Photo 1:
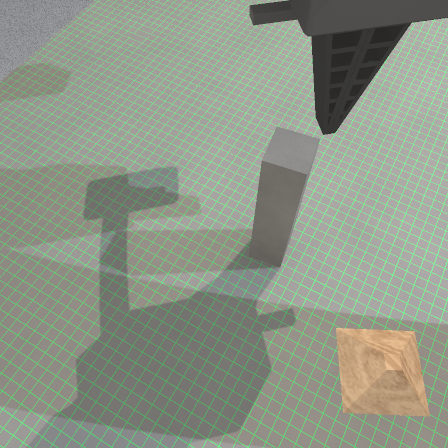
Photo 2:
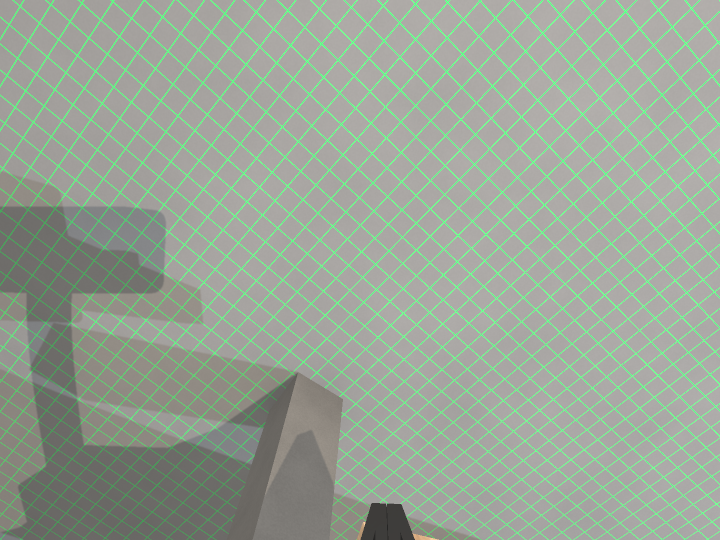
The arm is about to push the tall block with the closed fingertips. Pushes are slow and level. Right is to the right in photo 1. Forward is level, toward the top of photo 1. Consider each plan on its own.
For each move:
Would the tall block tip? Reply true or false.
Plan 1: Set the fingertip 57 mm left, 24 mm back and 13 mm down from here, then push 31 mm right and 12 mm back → true
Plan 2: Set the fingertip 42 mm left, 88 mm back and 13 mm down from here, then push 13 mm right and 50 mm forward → true
